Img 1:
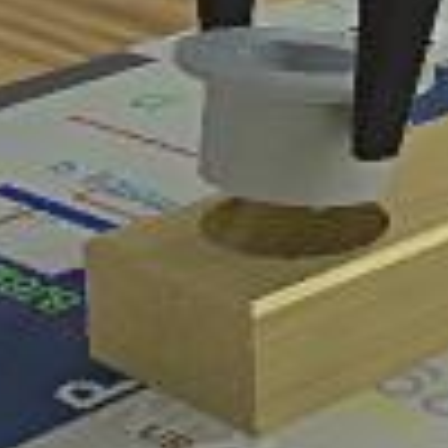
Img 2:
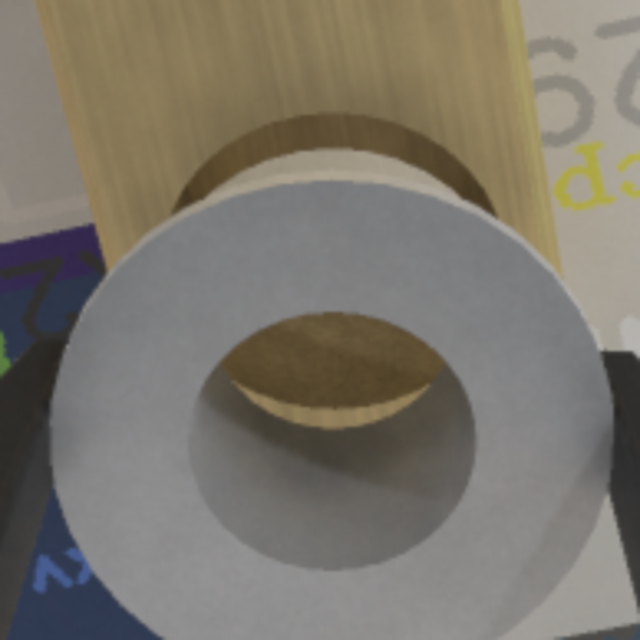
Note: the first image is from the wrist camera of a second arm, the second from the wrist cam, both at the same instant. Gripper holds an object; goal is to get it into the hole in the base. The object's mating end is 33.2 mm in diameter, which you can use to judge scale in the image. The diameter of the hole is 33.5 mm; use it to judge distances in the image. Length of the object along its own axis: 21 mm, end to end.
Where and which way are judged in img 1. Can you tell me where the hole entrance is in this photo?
(294, 221)
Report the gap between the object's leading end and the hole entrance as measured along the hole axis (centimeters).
0.84
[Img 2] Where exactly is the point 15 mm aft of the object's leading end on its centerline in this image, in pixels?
(332, 401)
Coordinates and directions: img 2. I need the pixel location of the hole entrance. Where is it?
(333, 266)
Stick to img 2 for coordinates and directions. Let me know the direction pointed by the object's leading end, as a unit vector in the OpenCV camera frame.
[-0.01, -0.22, 0.98]
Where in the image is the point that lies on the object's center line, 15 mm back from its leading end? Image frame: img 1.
(301, 93)
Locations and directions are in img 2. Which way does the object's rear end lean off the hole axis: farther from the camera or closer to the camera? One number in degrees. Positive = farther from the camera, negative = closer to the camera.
-7
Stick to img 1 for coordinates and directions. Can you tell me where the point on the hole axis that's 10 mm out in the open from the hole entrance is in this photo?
(293, 168)
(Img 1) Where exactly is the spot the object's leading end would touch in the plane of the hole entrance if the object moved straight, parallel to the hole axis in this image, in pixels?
(294, 222)
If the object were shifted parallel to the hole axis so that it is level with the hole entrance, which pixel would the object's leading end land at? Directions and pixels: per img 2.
(334, 267)
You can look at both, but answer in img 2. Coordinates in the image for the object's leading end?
(333, 317)
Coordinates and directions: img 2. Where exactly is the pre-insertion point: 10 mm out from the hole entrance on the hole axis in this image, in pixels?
(332, 326)
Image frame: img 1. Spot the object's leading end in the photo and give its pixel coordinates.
(293, 177)
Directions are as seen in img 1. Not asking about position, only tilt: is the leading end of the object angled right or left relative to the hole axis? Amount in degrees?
6° left
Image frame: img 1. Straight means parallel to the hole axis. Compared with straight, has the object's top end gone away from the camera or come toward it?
Away
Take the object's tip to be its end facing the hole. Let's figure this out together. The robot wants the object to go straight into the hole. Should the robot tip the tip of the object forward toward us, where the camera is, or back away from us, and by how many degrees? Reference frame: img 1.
Back away from us, 3 degrees.
